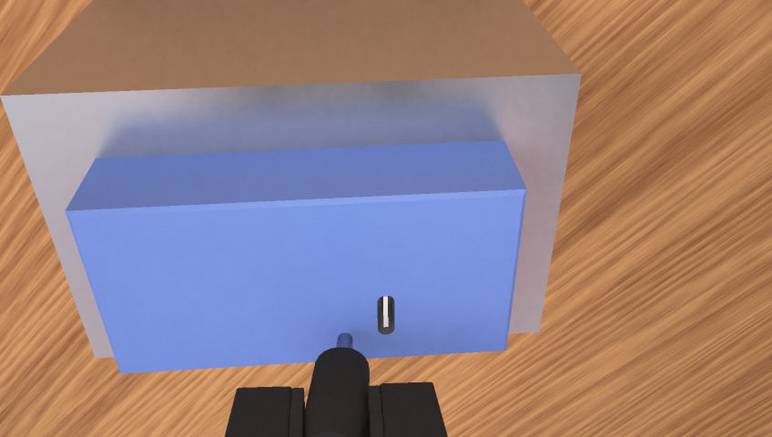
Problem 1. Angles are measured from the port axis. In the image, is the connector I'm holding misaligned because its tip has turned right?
Yes
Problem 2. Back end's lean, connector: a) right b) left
b
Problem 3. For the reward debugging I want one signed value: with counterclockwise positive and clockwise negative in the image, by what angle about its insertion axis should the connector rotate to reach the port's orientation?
3°
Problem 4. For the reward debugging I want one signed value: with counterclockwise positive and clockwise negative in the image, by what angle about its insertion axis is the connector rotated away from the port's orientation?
-3°
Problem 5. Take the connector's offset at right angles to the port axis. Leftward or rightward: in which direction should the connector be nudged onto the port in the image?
Rightward
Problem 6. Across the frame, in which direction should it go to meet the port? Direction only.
right
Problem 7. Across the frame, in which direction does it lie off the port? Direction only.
left
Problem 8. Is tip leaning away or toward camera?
away
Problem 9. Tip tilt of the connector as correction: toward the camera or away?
As correction, the tip should be tilted 18° toward the camera.
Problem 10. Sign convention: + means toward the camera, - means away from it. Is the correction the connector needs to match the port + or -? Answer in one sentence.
The correction is +.
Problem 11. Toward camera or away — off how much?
6 mm away from the camera.
